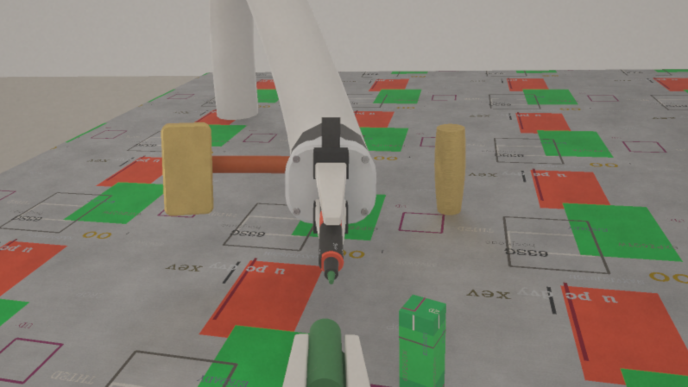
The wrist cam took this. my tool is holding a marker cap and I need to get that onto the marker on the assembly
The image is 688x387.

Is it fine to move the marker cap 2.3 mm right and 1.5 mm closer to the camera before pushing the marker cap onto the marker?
No. Swing the marker cap's back end 7 degrees farther from the camera, pivoting on its leading end. Then make that move, and slide it straight on.

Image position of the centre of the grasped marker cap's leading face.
[325, 332]

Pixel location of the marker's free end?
[331, 282]

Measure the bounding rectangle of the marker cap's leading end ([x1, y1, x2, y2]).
[309, 318, 341, 346]

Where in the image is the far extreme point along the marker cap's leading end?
[325, 346]

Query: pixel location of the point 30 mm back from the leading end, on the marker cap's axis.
[324, 385]

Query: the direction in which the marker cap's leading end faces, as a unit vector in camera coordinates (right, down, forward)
[0.04, -0.22, 0.98]

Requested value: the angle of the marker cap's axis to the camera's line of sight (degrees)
29 degrees

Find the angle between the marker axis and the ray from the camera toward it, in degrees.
32 degrees

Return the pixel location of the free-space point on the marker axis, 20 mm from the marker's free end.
[331, 313]

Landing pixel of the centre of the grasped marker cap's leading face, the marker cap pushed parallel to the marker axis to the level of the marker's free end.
[325, 285]

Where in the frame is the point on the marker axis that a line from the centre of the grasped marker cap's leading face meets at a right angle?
[331, 328]
